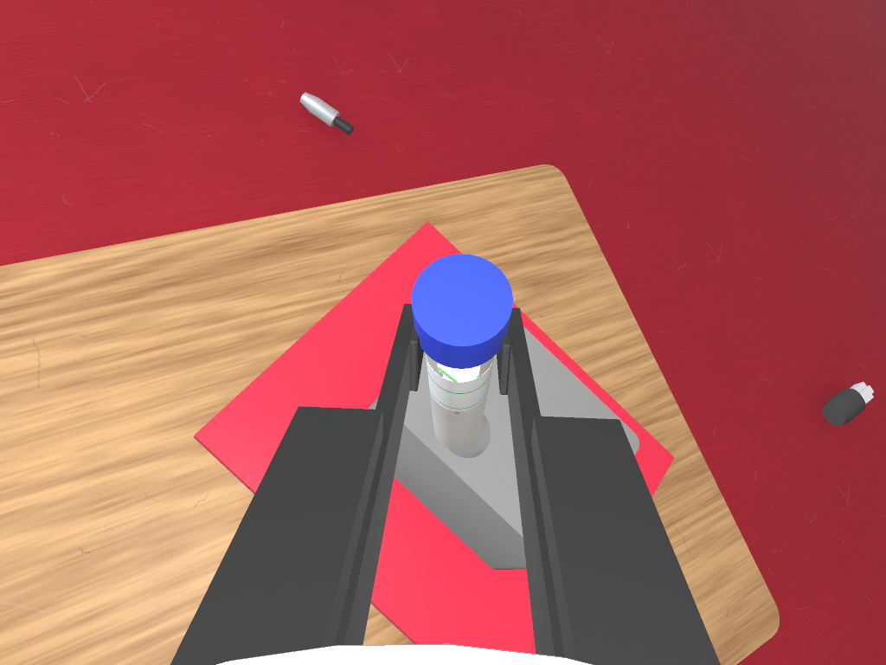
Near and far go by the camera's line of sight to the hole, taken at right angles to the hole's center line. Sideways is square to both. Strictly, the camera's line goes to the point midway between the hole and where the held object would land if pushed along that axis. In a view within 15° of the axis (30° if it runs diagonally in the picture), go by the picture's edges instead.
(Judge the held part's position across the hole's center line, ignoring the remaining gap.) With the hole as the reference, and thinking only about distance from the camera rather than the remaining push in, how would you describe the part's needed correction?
Further from the camera
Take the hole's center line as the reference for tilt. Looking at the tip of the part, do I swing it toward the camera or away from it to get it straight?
Toward
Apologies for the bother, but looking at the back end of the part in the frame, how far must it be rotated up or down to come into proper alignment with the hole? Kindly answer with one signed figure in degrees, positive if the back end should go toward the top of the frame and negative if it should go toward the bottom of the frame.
-11°
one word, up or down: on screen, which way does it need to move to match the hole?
down
